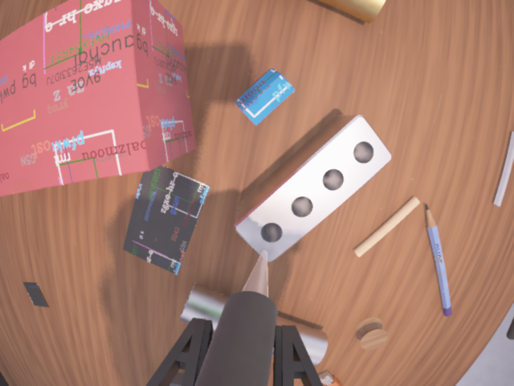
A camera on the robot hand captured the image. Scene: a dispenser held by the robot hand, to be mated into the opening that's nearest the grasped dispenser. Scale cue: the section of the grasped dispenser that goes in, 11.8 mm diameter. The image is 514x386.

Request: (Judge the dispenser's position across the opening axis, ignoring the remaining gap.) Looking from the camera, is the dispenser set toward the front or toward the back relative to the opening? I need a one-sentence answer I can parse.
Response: It is set toward the front.

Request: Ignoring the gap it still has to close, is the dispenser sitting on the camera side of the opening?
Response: Yes

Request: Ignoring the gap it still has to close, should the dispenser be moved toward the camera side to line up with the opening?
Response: No

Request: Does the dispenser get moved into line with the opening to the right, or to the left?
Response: right

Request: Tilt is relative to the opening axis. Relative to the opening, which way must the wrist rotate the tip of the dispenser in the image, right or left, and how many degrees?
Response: Left, 7 degrees

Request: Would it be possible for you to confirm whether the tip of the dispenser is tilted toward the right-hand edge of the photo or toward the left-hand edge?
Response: It is tilted toward the right-hand edge.

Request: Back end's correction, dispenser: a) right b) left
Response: a

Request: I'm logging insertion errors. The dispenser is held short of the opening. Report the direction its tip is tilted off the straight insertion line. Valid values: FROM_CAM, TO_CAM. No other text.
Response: TO_CAM
